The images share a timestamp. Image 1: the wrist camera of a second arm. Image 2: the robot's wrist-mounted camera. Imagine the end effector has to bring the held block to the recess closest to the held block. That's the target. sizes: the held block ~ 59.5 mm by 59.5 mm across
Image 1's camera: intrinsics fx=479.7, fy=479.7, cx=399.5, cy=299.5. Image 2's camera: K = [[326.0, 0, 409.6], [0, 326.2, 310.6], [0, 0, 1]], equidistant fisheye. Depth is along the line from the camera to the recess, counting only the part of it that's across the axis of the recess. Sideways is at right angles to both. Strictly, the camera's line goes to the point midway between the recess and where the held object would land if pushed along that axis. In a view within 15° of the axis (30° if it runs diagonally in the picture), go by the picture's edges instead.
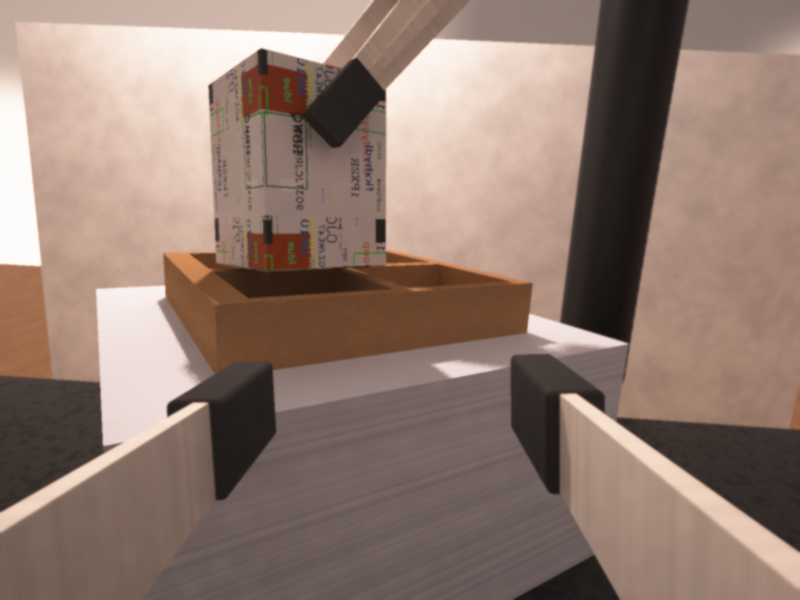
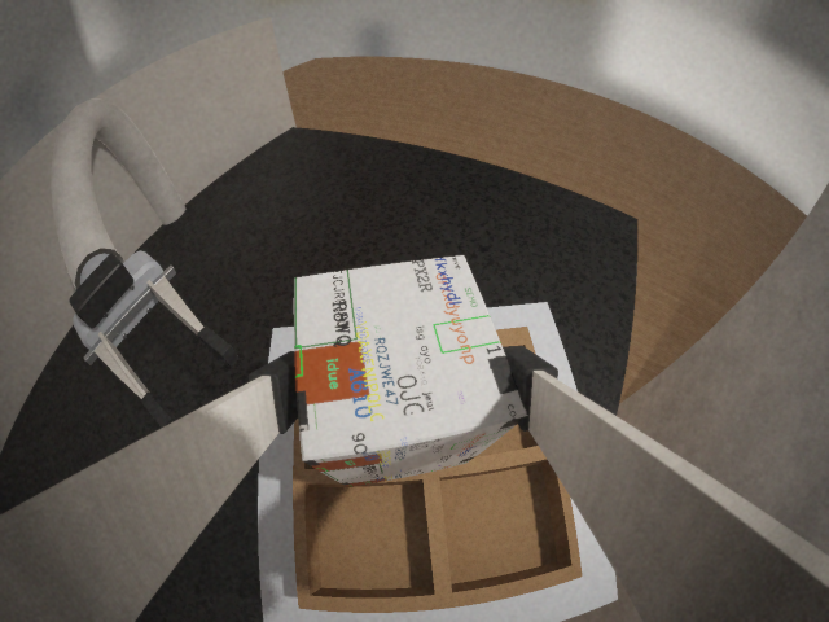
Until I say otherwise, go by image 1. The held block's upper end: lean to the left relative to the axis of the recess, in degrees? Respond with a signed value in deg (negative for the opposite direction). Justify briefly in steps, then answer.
Lower end at (299,265)
50 mm back along its center line: (297,158)
If it were straight, that would be at (300,157)
The difference has a component of 3.3 px to the left
At about 2.2 px/mm, that's 3.3 / 2.2 = 1.5 mm
Its upper end leans asin(1.5 / 50) = 2° that way, so its lower end points to the right
=> 2
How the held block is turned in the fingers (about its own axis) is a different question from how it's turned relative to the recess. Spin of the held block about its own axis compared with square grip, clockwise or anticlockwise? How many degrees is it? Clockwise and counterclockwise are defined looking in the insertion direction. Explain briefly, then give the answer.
Across its lower end, its midline runs from (240,267) to (350,263)
Square in the fingers, that would run from (237,266) to (355,263)
So it's rolled about 12° anticlockwise
=> Anticlockwise, 12°
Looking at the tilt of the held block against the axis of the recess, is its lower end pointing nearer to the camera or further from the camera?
Nearer
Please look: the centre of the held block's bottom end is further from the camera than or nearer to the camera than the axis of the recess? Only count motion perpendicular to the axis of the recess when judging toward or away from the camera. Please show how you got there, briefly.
Image 1: lower end at (299,265), recess at (299,280)
Image 2: lower end at (395,421), recess at (359,412)
Let g be the gap along the axis, d the offset away from image 1's camera, and s the offset to the right in image 1
s ≈ 0.1 mm
In image 1 it looks 7.2 mm out along the axis: 0.98 g + 0.18 d = 7.2
In image 2 it looks -13.8 mm out along the axis: 0.34 g - 0.72 d - 0.61 s = -13.8
Solving: g = 3.5 mm, d = 20.8 mm
=> Further
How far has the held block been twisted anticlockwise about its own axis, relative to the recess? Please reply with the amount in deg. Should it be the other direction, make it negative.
7
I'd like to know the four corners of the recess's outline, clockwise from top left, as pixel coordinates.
(213,271), (333,267), (393,289), (248,298)
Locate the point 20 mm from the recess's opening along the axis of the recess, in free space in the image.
(299,234)
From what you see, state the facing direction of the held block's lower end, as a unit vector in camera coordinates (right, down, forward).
[-0.01, 0.99, 0.14]
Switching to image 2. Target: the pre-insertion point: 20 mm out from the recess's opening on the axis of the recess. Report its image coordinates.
(351,400)
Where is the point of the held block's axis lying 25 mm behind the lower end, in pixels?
(396,406)
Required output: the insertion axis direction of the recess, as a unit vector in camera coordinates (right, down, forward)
[0.04, 0.57, 0.82]
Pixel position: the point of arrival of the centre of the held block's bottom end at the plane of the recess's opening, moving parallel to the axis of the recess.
(396,423)
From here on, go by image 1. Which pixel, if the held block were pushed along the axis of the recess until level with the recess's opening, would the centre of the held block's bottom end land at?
(299,272)
